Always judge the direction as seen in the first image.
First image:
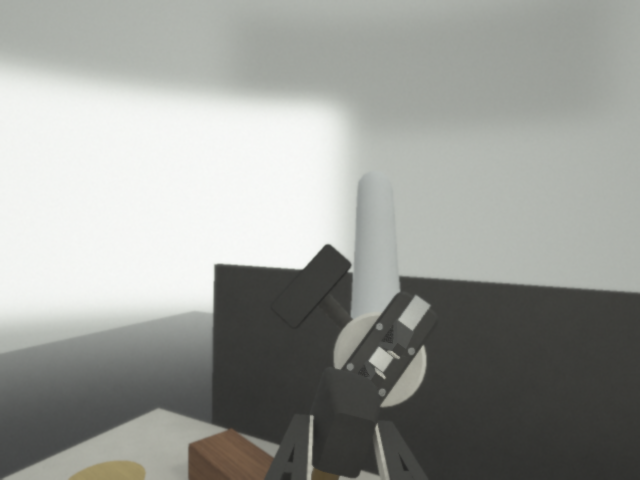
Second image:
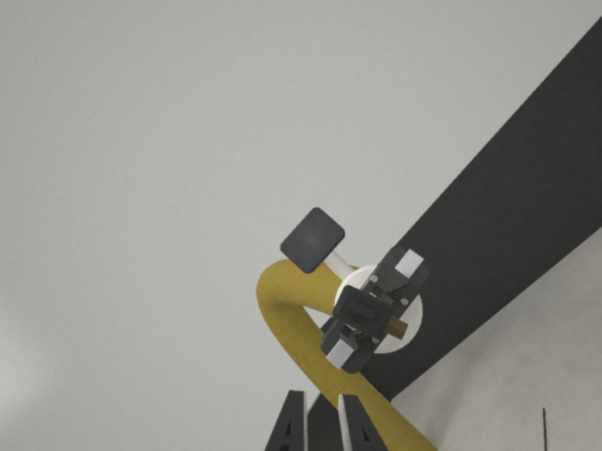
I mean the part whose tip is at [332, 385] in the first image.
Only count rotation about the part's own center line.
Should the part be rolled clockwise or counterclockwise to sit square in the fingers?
counterclockwise
